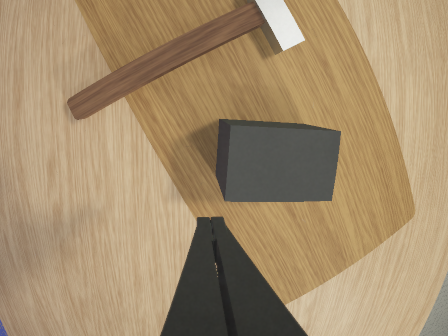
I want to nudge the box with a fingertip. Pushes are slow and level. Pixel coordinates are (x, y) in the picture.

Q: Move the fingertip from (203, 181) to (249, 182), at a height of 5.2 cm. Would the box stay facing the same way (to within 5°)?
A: No

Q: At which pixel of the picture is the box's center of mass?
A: (271, 156)

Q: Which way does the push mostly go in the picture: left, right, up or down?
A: right
